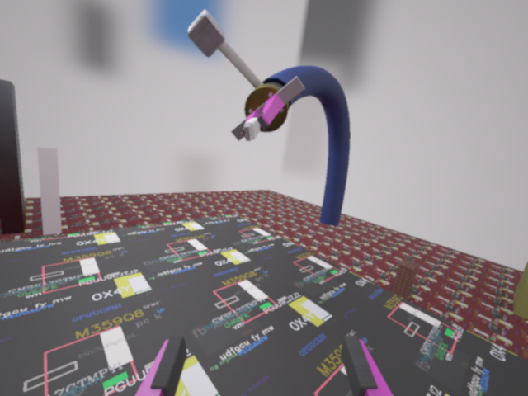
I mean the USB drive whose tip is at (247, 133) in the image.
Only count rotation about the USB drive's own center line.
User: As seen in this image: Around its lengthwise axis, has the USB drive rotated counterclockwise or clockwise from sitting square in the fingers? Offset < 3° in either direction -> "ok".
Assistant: clockwise
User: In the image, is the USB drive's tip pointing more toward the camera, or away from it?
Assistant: toward
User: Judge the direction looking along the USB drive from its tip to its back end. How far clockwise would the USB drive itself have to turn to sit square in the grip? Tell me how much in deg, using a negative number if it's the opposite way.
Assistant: -31
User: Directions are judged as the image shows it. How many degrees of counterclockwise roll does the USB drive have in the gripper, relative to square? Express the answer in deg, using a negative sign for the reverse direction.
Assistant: -31
